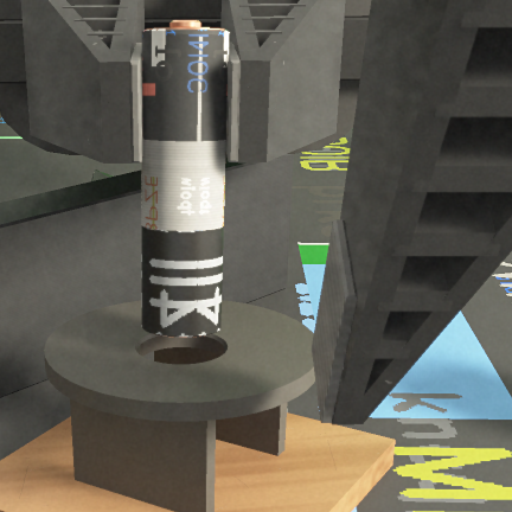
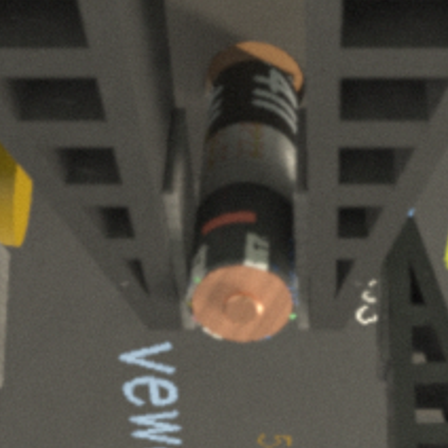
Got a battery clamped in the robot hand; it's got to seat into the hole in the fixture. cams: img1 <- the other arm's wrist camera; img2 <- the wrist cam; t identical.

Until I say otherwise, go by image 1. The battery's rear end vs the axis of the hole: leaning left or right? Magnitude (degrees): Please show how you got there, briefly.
Tip at (181, 328)
50 mm back along its center line: (185, 29)
If it were straight, that would be at (181, 30)
The difference has a component of 4.3 px right
At about 6.23 px/mm, that's 4.3 / 6.23 = 0.7 mm
Its rear end leans asin(0.7 / 50) = 1° that way, so its tip points left
So: 1° right

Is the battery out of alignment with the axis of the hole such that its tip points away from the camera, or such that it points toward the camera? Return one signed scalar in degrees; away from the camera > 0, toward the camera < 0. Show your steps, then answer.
If it were straight, the battery would be seen about 69° from end-on
It's seen about 77° from end-on
Its rear end leans 77 - 69 = 8° away from the camera, so its tip points toward the camera
So: -8
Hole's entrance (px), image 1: (181, 346)
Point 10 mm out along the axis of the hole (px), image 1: (181, 293)
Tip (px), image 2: (253, 98)
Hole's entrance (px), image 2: (254, 85)
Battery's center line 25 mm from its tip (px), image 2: (248, 190)
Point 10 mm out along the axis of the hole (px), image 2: (252, 125)
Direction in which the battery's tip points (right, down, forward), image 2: [-0.01, -0.70, 0.71]
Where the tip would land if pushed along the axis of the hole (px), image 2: (254, 85)
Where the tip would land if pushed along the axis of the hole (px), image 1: (181, 346)
